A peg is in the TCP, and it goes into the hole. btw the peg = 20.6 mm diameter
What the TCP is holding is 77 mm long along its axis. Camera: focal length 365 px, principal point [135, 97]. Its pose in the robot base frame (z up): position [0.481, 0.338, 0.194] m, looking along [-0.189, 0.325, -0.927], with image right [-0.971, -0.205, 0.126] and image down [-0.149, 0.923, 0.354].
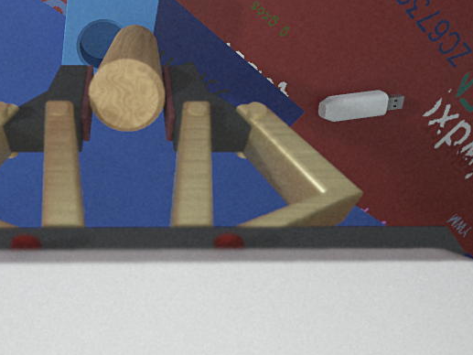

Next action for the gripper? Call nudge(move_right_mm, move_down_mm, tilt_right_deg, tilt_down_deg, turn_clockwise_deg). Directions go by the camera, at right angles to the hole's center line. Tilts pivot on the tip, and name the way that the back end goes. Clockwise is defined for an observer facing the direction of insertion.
nudge(-14.3, 0.3, 9, 3, 0)
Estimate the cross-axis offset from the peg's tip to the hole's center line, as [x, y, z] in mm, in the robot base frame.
[13.9, 3.3, 0.0]
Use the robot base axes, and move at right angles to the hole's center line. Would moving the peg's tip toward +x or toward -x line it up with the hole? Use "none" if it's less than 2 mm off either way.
+x
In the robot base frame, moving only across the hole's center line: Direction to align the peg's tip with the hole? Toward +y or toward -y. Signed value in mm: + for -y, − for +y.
-3.3
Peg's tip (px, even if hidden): [135, 46]
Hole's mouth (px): [104, 46]
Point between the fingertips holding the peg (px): [128, 77]
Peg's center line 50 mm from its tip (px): [130, 73]
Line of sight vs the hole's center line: 13°
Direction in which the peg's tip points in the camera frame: [0.03, -0.31, 0.95]
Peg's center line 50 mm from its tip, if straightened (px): [153, 79]
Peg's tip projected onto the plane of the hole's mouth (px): [134, 45]
